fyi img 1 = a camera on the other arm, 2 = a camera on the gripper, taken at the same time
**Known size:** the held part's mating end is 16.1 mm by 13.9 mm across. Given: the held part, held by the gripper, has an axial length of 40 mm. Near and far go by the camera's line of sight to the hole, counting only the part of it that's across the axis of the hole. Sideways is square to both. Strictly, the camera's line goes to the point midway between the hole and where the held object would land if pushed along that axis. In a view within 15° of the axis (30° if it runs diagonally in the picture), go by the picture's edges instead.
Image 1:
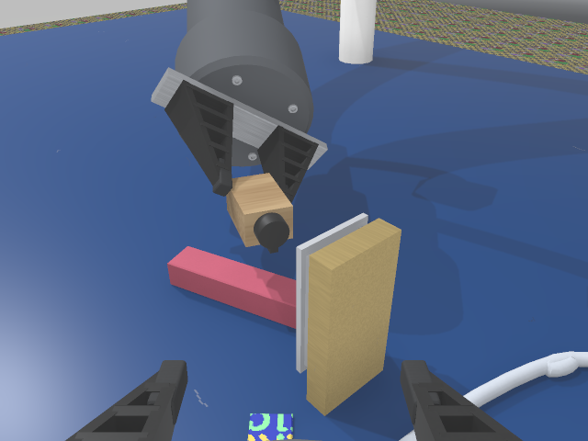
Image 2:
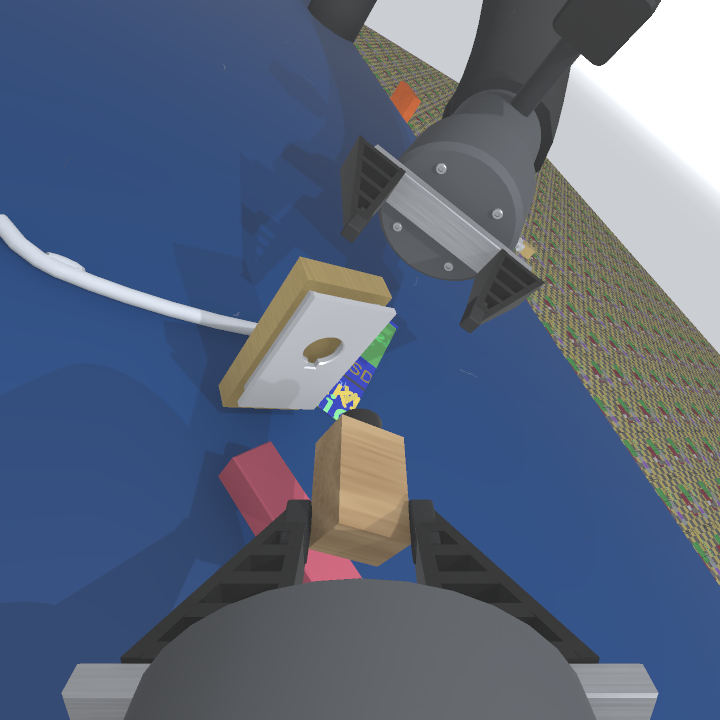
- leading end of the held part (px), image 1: [274, 235]
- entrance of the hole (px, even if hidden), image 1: [328, 281]
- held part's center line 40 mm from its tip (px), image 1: [248, 191]
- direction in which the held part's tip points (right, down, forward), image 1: [0.34, 0.50, -0.80]
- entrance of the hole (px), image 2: [323, 351]
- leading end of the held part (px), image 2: [359, 421]
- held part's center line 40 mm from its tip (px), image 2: [359, 546]
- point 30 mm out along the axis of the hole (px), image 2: [349, 425]
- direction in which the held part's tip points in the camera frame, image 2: [0.00, -0.71, 0.71]
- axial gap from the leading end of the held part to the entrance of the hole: 32 mm
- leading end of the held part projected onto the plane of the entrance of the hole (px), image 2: [330, 342]
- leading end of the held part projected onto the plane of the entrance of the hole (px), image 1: [329, 271]
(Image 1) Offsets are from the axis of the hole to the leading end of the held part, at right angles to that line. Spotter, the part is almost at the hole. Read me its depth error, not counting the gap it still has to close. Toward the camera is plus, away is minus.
+4 mm
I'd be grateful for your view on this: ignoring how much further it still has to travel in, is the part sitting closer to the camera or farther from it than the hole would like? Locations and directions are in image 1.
closer
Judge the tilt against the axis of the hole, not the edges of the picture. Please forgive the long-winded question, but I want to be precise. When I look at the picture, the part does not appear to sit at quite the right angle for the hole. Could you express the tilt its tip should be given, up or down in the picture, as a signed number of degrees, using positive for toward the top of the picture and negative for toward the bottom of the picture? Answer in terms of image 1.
+15°
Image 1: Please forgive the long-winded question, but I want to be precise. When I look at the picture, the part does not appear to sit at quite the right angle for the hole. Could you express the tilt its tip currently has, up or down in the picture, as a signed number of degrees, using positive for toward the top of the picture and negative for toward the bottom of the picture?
-15°
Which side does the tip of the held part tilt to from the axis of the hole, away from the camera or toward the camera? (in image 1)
toward
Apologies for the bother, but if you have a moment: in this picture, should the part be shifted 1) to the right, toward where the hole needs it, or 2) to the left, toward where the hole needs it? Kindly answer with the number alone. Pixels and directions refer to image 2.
2
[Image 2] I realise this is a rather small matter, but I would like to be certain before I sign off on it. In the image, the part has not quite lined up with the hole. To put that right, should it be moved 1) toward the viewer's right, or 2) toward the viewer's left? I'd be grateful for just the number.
2
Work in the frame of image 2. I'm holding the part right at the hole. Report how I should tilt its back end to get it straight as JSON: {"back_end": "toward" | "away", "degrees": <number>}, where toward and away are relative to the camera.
{"back_end": "away", "degrees": 14}
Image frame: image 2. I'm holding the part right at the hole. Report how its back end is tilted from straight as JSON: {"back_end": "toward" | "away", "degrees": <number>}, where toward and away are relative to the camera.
{"back_end": "toward", "degrees": 14}
